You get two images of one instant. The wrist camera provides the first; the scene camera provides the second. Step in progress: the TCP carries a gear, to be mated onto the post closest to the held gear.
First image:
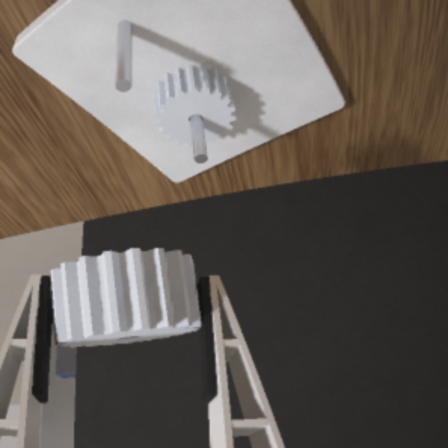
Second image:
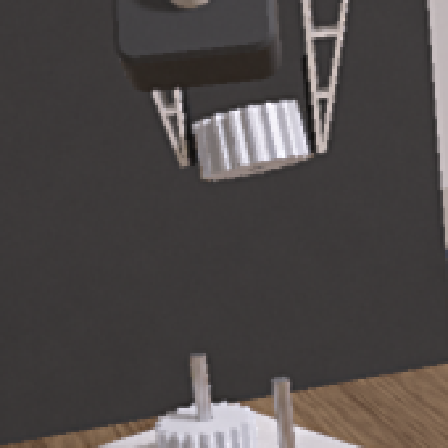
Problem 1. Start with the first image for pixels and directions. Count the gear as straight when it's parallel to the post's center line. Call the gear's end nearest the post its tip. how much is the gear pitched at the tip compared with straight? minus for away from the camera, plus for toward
+15°
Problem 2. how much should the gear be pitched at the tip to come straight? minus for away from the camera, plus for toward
-15°
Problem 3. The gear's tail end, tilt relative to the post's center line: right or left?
Right
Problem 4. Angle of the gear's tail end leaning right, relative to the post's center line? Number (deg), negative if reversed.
7
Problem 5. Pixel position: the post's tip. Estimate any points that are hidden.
[123, 85]
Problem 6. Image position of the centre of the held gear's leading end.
[121, 269]
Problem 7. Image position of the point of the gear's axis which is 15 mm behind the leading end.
[127, 325]
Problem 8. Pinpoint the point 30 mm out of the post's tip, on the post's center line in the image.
[122, 143]
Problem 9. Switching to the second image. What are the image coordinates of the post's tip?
[280, 380]
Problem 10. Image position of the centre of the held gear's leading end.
[257, 167]
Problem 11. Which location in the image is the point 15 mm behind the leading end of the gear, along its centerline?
[248, 124]
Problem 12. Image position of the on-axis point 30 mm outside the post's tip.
[271, 297]
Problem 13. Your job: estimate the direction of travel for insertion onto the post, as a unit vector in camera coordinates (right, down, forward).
[0.13, 0.95, 0.28]
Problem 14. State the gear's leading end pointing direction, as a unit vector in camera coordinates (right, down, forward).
[0.20, 0.98, 0.01]
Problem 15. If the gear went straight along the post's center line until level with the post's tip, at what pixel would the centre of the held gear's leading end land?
[280, 379]
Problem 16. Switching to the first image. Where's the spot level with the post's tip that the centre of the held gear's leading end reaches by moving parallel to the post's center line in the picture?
[123, 87]
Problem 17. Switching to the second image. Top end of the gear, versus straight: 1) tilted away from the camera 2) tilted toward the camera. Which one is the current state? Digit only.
1
